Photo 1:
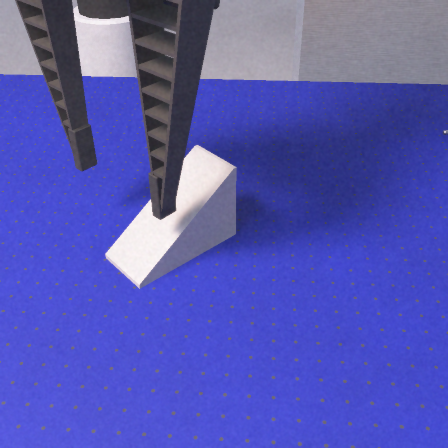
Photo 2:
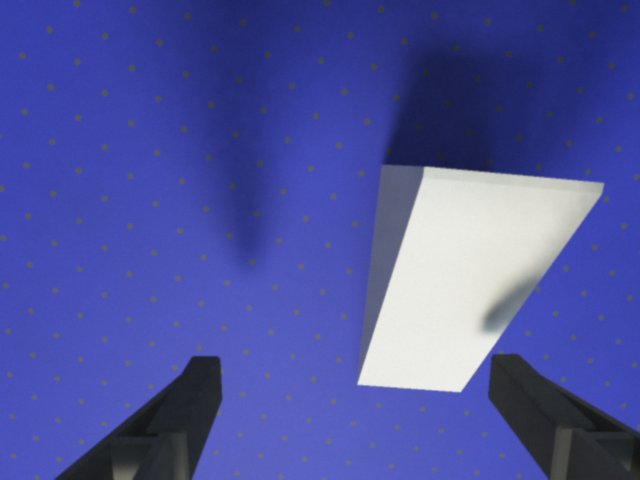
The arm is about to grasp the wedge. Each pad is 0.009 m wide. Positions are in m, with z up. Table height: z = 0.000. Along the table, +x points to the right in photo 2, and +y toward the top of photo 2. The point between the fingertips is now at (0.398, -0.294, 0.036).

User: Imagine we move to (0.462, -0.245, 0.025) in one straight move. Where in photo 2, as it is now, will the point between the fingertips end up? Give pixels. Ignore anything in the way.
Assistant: (621, 165)

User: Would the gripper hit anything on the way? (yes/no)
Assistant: yes

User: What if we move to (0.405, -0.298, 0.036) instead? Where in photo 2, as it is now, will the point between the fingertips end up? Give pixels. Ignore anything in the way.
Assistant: (385, 392)

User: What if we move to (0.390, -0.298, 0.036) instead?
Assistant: (324, 393)

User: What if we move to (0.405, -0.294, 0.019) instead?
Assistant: (378, 345)
